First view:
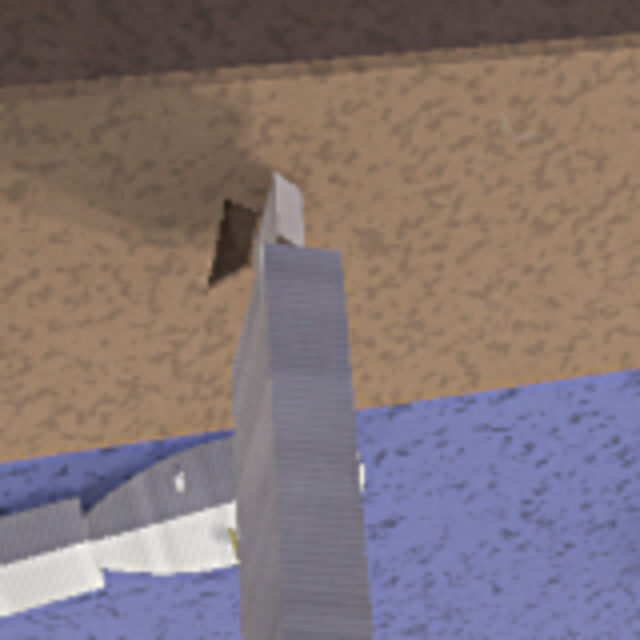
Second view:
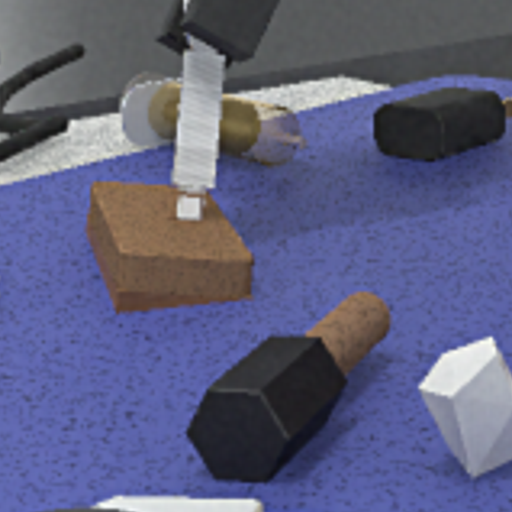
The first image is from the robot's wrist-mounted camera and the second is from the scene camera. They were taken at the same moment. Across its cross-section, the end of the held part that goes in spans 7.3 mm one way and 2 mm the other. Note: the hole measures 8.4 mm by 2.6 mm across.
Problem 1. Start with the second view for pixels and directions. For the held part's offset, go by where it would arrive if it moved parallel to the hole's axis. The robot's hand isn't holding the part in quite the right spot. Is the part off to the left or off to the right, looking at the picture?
It's off to the right.
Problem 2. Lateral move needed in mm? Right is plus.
-3.4 mm
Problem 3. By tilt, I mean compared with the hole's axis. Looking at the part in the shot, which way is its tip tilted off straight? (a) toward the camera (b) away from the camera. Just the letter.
a
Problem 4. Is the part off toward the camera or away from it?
toward
